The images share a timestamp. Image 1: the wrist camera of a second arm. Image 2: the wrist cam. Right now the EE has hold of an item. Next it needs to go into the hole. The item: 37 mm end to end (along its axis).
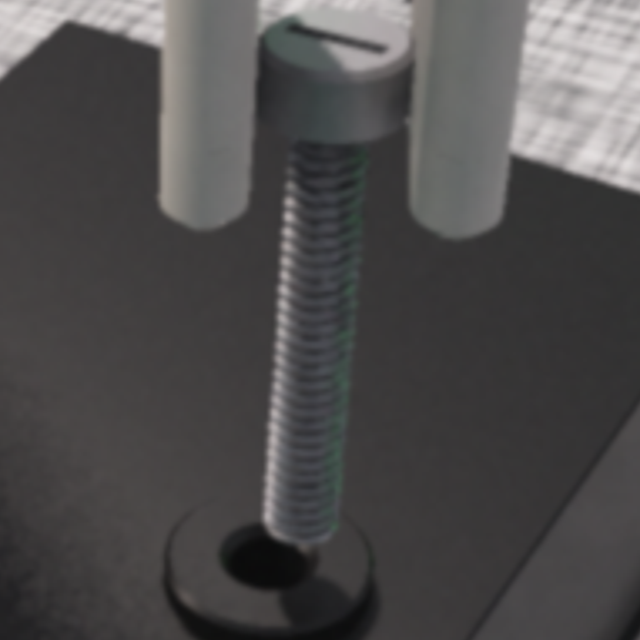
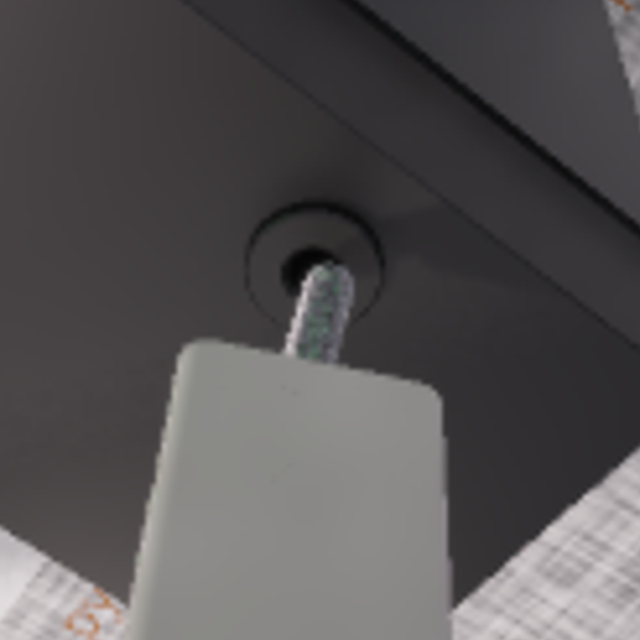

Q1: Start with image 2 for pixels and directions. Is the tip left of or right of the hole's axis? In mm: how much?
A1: Right, 1.8 mm
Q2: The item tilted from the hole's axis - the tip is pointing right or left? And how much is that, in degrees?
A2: Right, 6°
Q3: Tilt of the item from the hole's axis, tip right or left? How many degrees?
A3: Right, 6°
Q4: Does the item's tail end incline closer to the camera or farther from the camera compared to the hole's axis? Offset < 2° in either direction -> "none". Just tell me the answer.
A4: none
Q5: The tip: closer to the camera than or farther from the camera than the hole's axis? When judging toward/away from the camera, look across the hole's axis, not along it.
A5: Closer
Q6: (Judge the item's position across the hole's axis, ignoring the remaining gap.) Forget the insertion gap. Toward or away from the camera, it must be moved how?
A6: Away from the camera
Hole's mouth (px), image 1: [268, 556]
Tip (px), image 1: [300, 525]
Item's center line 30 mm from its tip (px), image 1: [329, 140]
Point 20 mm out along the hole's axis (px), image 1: [282, 336]
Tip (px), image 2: [330, 283]
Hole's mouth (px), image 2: [313, 275]
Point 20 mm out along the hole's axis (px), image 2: [306, 376]
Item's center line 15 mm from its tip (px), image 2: [310, 356]
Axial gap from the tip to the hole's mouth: 4.6 mm
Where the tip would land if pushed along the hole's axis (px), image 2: [331, 261]
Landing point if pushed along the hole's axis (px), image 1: [297, 573]
